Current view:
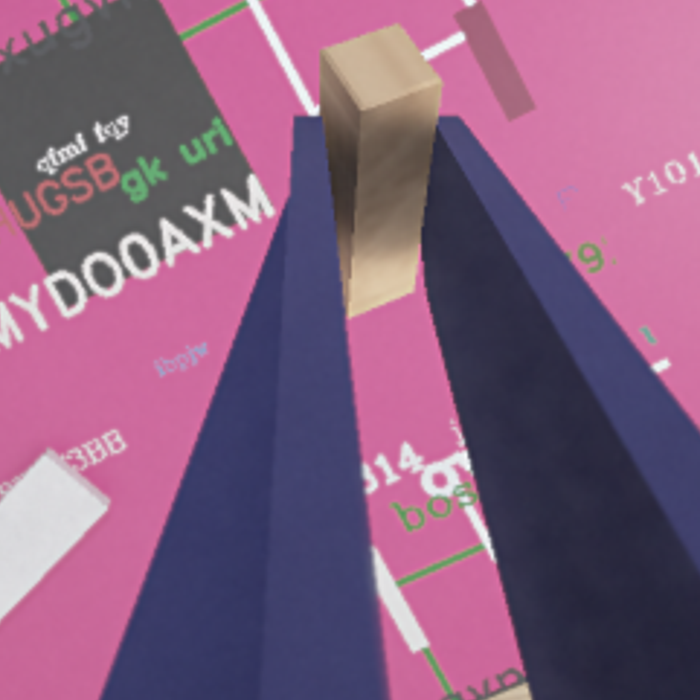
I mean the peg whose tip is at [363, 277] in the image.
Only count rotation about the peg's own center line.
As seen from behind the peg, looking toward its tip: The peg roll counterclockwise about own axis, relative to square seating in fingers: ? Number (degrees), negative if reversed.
25
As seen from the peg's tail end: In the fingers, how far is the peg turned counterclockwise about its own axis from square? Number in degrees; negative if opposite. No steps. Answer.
25
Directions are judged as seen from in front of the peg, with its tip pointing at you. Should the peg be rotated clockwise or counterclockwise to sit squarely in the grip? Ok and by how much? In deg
counterclockwise, 25°
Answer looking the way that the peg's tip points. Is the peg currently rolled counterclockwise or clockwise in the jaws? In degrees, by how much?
counterclockwise, 25°
